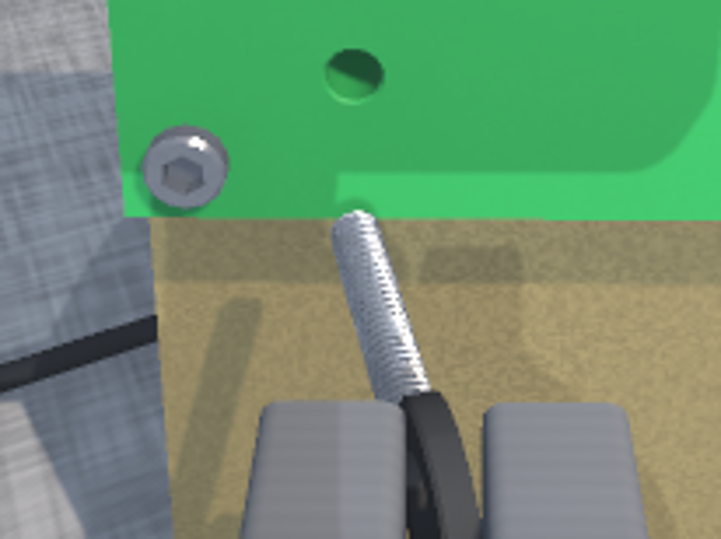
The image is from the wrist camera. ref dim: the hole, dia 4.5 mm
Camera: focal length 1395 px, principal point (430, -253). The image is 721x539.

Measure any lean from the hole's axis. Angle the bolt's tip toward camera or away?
away
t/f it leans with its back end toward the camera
false
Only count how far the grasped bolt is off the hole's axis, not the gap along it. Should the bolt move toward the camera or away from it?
toward
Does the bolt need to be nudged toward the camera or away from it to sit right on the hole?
Toward it
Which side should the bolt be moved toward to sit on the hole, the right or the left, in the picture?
left
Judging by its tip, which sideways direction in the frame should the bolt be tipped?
Right
